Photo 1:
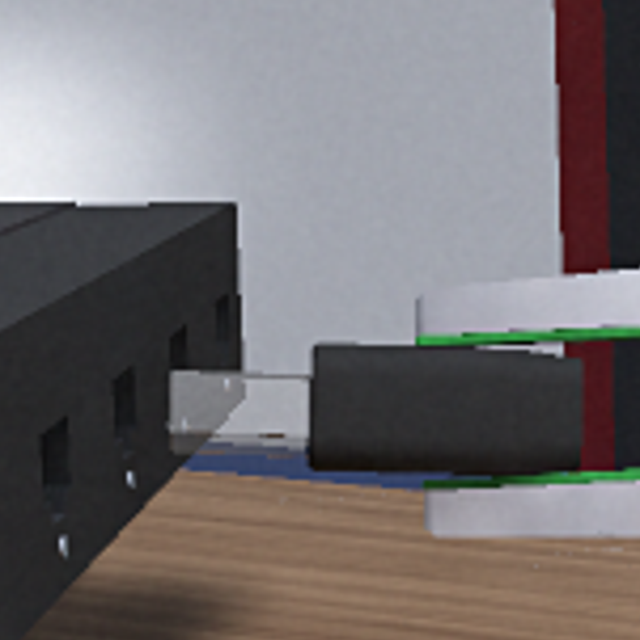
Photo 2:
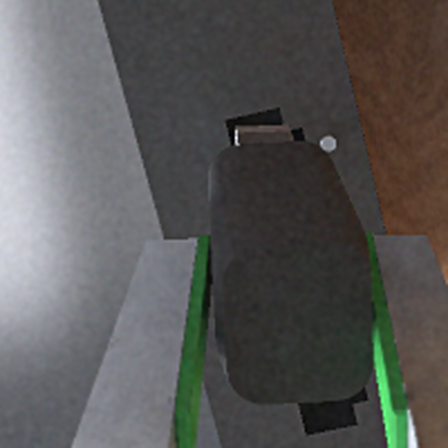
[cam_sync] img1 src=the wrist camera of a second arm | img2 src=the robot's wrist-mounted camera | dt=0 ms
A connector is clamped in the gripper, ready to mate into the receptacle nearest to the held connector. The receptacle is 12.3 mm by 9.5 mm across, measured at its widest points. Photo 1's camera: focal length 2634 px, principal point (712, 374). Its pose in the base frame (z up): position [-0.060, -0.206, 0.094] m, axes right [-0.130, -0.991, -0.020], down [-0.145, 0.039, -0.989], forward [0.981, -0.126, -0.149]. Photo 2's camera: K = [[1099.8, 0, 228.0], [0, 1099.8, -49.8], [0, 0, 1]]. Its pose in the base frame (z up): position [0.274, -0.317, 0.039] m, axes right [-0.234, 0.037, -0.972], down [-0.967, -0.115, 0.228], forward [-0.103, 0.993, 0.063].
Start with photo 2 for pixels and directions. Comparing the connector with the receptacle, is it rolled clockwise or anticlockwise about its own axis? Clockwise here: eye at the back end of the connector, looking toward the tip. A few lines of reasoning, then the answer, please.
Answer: Across its tip, its midline runs from (228, 172) to (298, 169)
Matched to the receptacle, that would run from (229, 179) to (297, 162)
So it's rolled about 11° clockwise
So: Clockwise
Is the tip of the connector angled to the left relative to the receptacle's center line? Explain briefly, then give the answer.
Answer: Tip at (263, 171)
30 mm back along its center line: (283, 259)
If it were straight, that would be at (269, 296)
The difference has a component of 16.4 px to the right
At about 10.24 px/mm, that's 16.4 / 10.24 = 1.6 mm
Its back end leans asin(1.6 / 30) = 3° that way, so its tip points to the left
So: Yes
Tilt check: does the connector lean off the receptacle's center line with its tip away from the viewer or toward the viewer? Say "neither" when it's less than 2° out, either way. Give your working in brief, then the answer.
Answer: Tip at (263, 171)
30 mm back along its center line: (283, 259)
If it were straight, that would be at (269, 296)
The difference has a component of 35.1 px toward the viewer
At about 9.36 px/mm, that's 35.1 / 9.36 = 3.8 mm
Its back end leans asin(3.8 / 30) = 7° that way, so its tip points away from the viewer
So: Away
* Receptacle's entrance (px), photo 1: (125, 404)
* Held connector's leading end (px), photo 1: (172, 402)
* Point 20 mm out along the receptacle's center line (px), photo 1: (307, 399)
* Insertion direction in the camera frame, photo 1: [-1.00, 0.02, -0.03]
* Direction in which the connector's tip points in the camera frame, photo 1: [-0.99, -0.03, -0.15]
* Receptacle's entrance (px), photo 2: (263, 157)
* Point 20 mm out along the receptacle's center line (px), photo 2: (266, 228)
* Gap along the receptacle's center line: 5.1 mm
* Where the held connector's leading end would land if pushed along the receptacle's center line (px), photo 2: (262, 154)
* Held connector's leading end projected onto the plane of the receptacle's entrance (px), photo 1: (125, 404)
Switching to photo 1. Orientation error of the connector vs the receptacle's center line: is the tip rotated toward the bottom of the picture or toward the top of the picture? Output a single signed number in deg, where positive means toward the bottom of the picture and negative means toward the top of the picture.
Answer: -3
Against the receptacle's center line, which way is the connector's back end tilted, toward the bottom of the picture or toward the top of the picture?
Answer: Down
